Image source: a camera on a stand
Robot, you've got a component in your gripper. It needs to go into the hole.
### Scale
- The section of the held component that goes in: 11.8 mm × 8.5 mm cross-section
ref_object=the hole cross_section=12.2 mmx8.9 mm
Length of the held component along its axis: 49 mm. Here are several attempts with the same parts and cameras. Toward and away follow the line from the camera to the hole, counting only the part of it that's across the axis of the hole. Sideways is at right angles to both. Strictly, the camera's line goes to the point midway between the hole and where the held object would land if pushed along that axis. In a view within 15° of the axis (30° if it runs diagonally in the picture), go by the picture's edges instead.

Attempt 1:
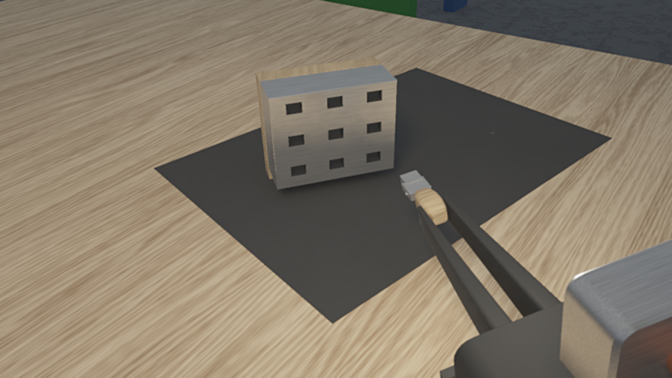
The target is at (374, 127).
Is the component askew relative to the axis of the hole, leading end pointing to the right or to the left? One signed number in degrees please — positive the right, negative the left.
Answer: 0

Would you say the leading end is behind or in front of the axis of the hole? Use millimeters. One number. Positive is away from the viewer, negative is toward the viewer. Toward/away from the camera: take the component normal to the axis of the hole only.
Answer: 4

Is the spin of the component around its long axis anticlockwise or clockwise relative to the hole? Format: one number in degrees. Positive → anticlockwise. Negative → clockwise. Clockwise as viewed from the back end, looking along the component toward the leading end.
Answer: 10
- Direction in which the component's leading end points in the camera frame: [-0.29, -0.52, 0.80]

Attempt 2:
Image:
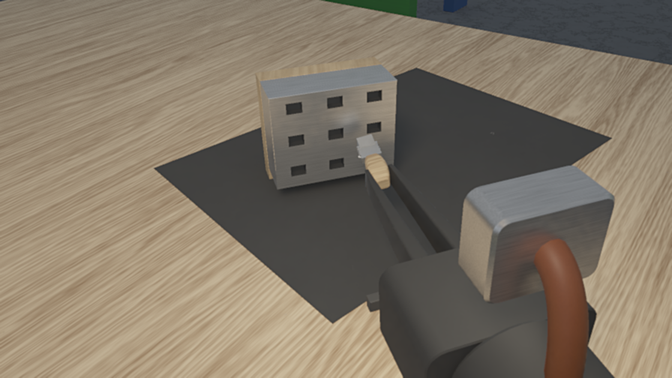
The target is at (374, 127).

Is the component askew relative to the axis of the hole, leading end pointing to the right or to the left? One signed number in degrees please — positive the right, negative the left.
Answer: 9

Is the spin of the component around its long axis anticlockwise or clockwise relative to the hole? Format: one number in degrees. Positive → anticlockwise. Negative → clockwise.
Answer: 11
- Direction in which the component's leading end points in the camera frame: [-0.23, -0.69, 0.69]

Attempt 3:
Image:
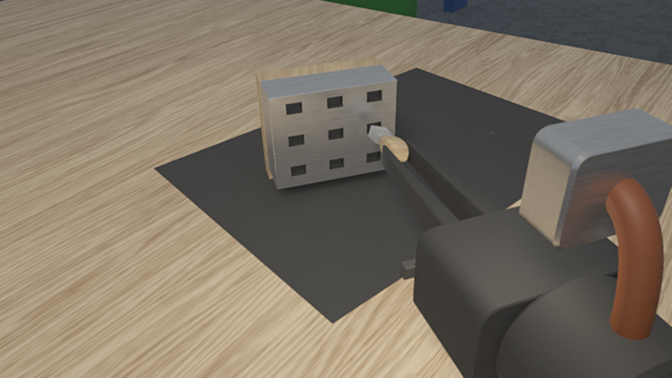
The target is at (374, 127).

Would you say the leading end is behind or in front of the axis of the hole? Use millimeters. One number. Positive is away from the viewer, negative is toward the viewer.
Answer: -5

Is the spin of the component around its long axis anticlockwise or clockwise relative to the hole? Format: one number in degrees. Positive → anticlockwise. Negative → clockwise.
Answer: -17
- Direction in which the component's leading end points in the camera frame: [-0.28, -0.42, 0.86]

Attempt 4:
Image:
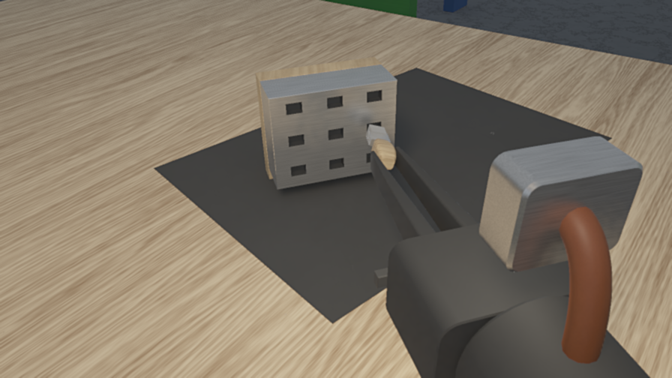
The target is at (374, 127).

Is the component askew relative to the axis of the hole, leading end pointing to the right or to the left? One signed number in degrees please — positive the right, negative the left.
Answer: 9

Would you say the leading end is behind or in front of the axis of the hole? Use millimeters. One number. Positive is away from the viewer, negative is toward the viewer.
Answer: -4

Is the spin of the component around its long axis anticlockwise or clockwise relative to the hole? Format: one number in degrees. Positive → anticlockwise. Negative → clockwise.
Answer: -17
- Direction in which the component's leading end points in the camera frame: [-0.11, -0.55, 0.83]

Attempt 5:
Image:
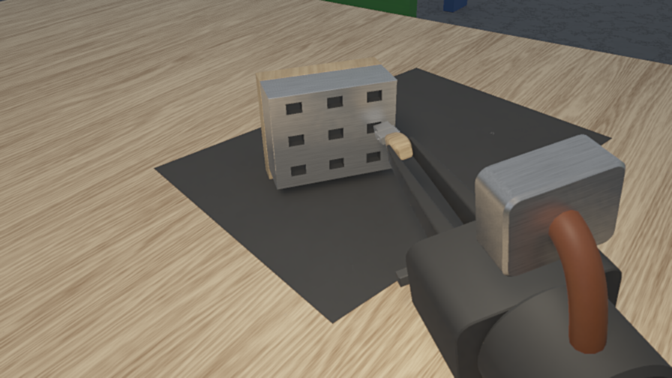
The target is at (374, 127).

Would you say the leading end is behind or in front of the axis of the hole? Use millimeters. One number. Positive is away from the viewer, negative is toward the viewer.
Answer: 3

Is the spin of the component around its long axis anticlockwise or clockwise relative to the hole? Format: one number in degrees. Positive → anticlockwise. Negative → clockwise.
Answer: 10
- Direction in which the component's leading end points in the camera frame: [-0.28, -0.45, 0.85]

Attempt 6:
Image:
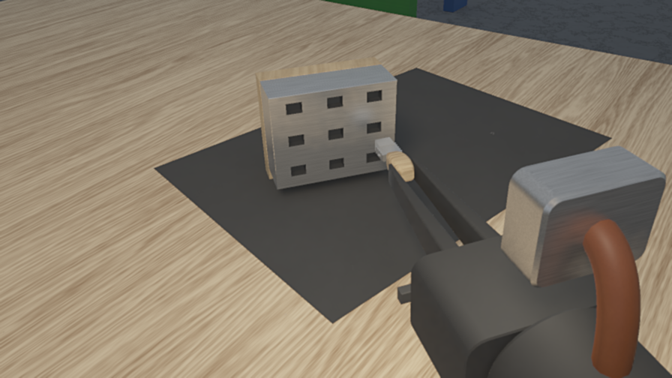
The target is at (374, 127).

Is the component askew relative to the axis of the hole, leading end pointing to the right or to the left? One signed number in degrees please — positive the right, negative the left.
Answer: 0

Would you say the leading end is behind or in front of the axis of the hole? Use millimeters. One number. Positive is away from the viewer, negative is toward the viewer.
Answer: 4

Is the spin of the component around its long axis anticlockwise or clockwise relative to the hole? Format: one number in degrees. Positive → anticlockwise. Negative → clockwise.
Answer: 1
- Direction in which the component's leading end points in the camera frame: [-0.29, -0.52, 0.80]

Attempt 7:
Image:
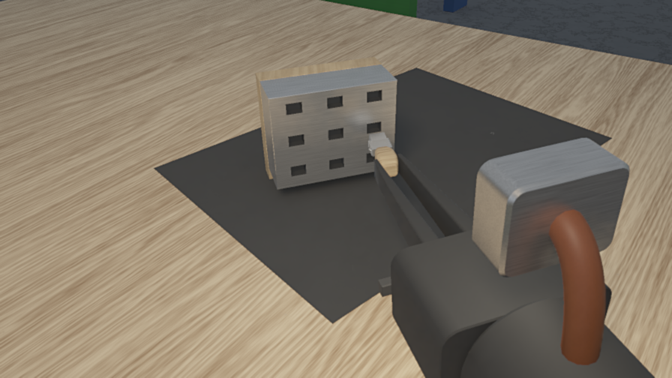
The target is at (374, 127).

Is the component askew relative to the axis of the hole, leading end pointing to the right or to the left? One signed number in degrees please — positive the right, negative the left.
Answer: 8

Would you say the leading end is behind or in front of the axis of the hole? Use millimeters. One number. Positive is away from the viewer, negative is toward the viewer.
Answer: 2

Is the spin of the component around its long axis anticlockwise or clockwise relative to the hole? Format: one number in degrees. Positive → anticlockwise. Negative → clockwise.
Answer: 3
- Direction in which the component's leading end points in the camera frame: [-0.14, -0.55, 0.82]

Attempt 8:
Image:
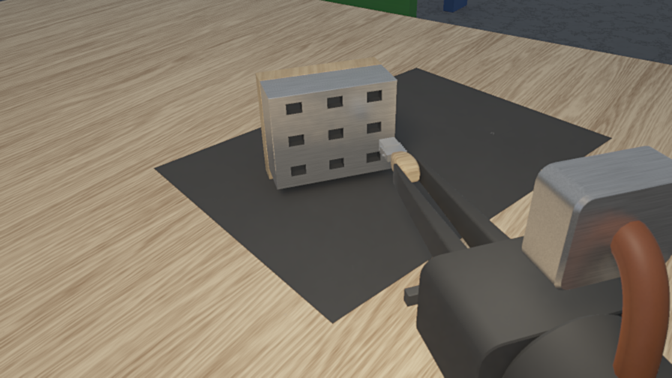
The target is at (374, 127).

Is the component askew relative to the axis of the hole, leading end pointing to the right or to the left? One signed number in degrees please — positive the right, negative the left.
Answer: 0

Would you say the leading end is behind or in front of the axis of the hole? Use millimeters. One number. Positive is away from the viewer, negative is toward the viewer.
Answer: 0

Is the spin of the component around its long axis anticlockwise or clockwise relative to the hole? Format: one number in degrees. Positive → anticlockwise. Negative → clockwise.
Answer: 0
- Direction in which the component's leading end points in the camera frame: [-0.29, -0.52, 0.80]
